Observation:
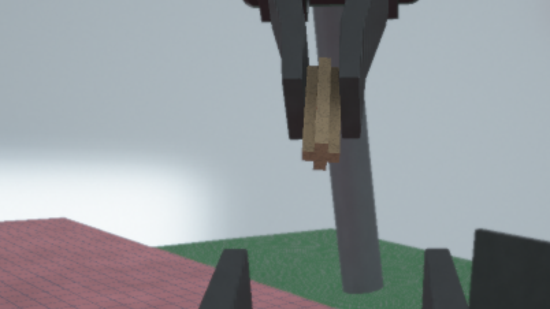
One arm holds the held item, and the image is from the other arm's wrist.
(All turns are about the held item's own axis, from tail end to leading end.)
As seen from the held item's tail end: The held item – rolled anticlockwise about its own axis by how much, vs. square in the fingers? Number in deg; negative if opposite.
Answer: 6.6

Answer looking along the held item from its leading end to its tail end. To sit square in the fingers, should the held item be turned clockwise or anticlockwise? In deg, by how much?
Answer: Anticlockwise, 6.6 degrees
